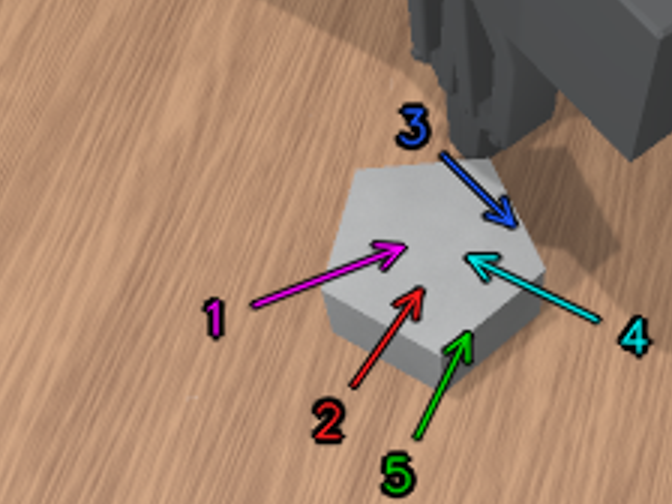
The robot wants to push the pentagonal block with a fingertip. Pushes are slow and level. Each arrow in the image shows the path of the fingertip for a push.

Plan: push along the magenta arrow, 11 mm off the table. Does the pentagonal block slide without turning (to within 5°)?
No.
